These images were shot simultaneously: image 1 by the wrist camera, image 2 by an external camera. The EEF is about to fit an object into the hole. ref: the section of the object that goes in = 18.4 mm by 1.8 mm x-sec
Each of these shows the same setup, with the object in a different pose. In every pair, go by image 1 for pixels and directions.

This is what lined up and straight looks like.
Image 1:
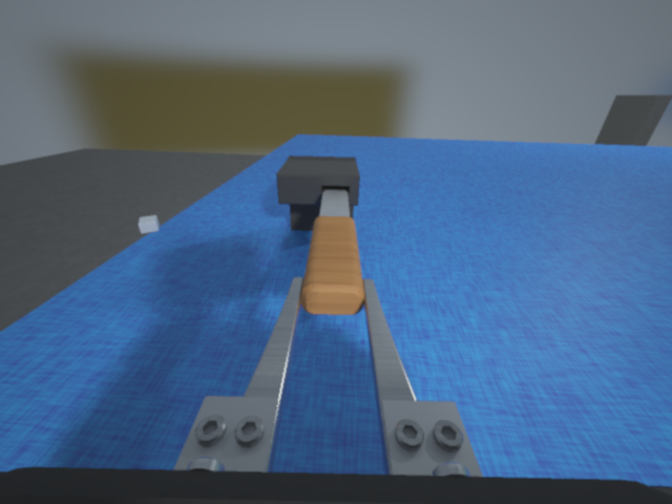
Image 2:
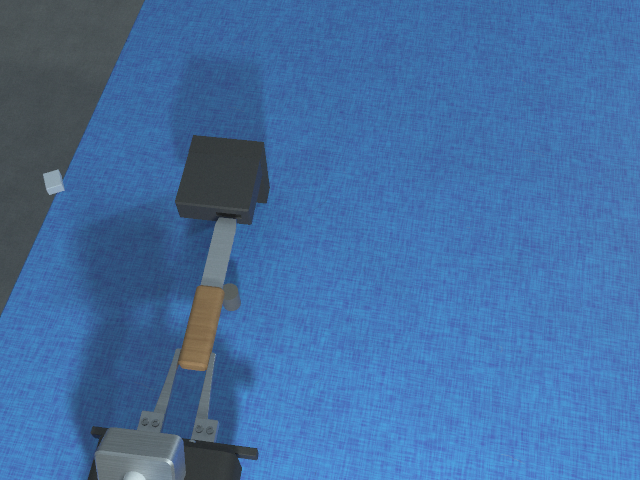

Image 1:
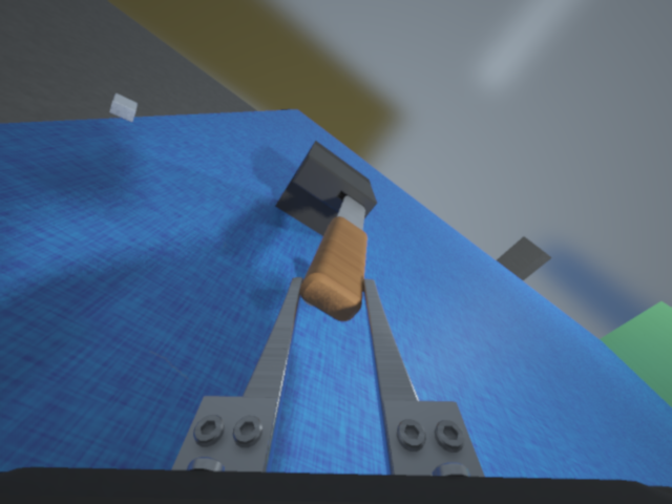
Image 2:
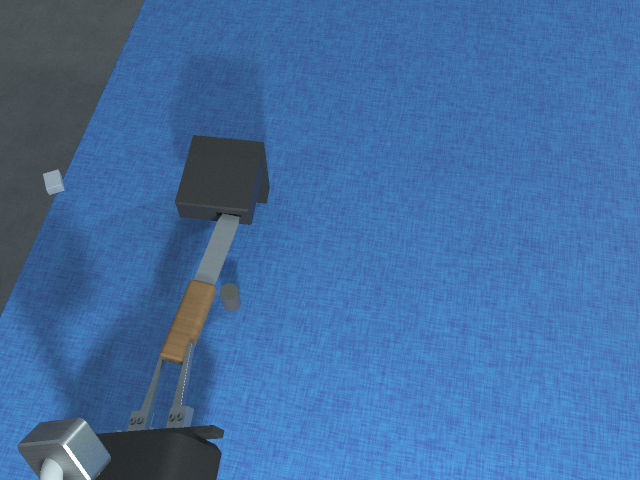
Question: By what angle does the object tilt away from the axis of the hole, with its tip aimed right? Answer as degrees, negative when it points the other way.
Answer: 6

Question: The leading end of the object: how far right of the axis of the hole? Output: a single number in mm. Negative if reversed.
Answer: 4

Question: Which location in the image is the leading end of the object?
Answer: (355, 201)

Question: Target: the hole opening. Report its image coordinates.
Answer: (350, 201)

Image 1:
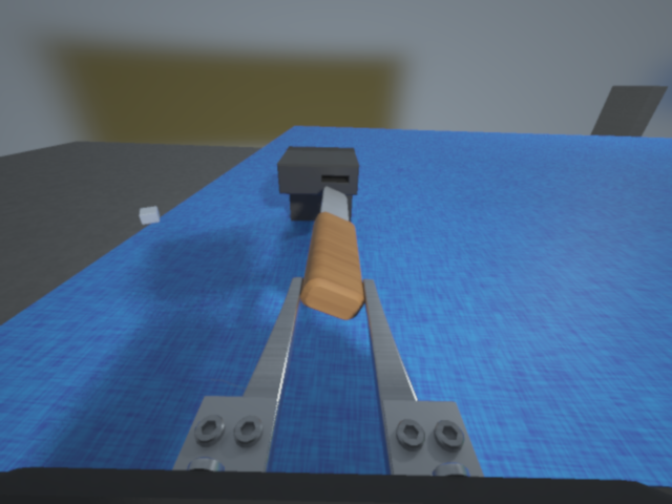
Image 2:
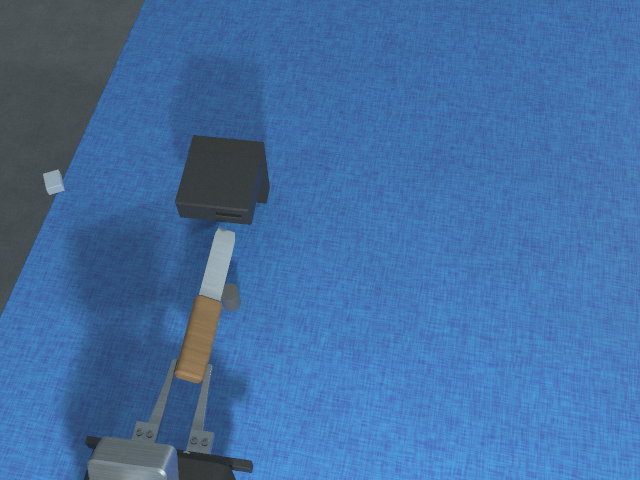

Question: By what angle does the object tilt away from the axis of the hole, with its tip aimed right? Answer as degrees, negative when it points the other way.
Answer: 1

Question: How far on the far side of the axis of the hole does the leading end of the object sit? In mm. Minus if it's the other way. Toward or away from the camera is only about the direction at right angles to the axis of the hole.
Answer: 6

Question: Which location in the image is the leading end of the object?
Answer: (335, 190)

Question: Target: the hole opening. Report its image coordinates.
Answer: (335, 179)

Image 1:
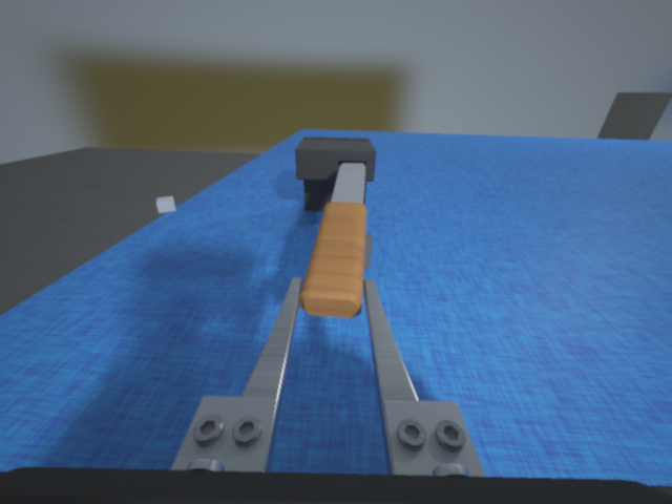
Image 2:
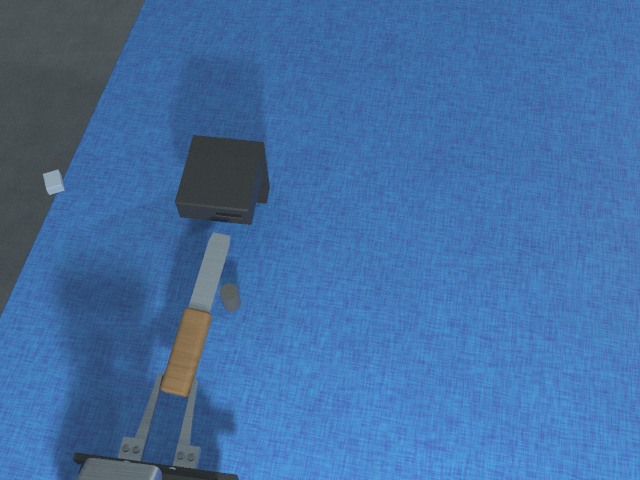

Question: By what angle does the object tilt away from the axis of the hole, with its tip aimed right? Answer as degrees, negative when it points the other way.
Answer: 6

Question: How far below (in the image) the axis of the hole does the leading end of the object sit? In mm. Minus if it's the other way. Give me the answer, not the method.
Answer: -5

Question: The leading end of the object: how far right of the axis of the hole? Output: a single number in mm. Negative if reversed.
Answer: 0

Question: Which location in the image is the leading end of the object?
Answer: (353, 163)

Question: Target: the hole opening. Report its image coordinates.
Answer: (352, 164)

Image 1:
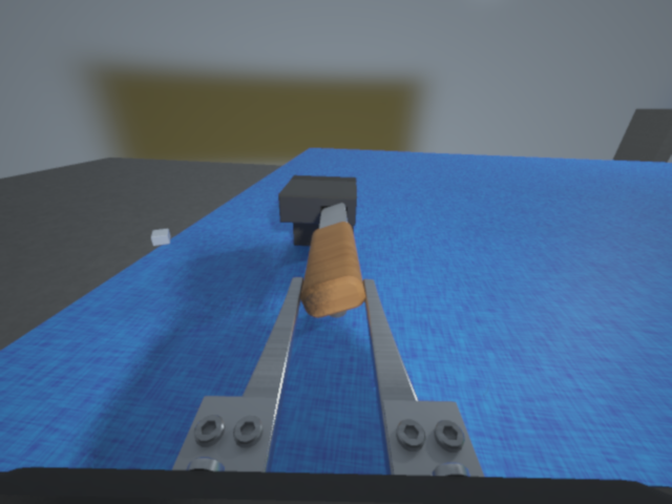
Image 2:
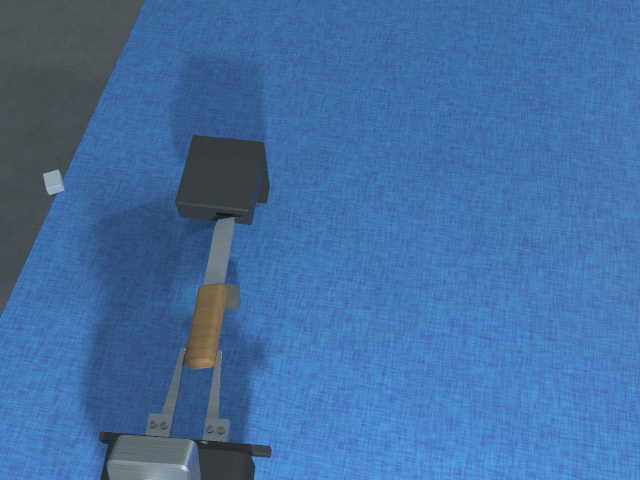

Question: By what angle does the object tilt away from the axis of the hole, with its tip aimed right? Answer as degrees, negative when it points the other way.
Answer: -3

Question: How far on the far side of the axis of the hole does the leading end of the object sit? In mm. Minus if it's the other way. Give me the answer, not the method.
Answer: -5

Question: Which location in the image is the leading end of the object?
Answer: (333, 206)

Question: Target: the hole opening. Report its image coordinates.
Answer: (333, 210)

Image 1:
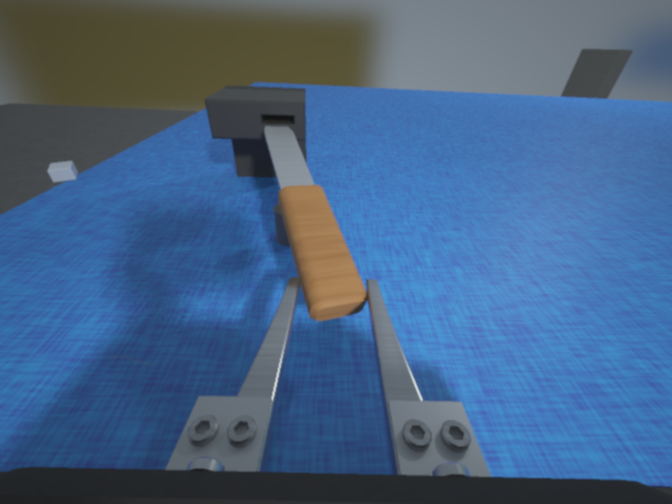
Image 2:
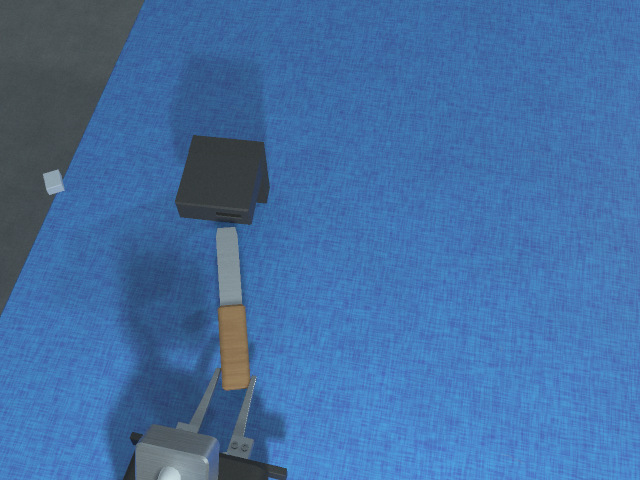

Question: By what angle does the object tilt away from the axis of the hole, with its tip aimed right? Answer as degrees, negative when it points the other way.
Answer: -12

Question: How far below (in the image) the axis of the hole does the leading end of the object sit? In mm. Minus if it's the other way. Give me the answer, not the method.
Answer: 2

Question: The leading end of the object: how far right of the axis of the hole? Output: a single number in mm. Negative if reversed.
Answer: 0

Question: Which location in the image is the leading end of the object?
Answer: (276, 127)

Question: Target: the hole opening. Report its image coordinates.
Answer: (277, 119)
